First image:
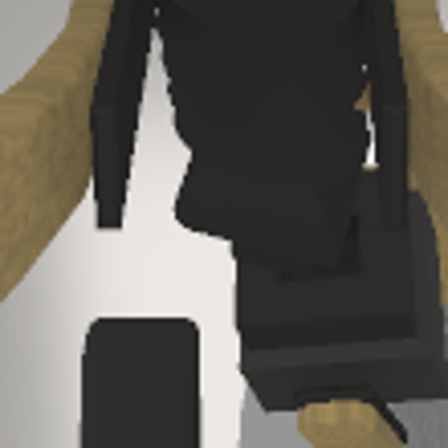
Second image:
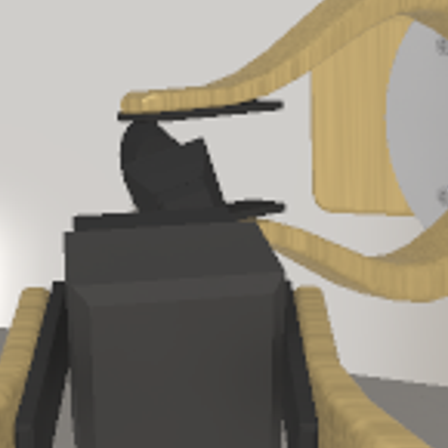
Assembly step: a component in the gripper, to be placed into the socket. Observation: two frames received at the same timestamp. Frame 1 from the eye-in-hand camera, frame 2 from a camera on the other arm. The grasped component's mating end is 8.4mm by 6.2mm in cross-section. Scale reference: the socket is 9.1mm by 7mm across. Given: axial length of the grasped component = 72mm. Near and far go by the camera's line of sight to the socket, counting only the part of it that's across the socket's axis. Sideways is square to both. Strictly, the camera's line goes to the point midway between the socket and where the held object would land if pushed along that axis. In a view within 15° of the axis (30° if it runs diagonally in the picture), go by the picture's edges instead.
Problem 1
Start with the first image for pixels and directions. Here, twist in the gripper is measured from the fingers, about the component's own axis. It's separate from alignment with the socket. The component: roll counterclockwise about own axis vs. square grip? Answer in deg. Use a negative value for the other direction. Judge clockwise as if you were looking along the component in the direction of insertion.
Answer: -16
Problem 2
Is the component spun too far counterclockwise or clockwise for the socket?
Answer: Clockwise
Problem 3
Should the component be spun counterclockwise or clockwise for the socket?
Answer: Counterclockwise
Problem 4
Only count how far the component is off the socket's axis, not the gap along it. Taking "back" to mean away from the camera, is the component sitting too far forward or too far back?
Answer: too far forward
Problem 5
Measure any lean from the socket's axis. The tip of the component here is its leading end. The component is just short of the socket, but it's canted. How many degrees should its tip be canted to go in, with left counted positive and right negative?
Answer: -9°
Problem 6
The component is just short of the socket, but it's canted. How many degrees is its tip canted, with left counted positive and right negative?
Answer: +9°
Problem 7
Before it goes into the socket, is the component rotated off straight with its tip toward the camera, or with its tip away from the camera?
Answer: It's rotated with its tip away from the camera.
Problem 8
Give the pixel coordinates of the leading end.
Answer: (280, 243)
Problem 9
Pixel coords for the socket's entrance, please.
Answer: (318, 245)
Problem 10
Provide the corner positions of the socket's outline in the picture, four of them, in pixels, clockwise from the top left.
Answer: (279, 220), (357, 213), (359, 271), (279, 278)
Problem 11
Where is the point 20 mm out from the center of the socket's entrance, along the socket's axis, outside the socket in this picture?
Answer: (282, 163)
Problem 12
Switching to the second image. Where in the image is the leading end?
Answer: (195, 224)
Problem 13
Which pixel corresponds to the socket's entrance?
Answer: (151, 290)
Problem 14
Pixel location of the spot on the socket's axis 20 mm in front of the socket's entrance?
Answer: (132, 227)
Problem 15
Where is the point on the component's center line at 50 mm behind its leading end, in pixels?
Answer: (150, 167)
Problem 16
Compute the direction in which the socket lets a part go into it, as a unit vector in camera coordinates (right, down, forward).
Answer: [0.15, 0.35, -0.93]
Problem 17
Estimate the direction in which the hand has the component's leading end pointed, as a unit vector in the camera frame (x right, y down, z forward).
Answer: [0.14, 0.19, -0.97]
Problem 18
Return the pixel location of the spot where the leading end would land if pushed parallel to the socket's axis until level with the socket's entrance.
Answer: (220, 281)
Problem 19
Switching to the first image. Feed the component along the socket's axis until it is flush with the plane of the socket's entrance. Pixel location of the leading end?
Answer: (315, 314)
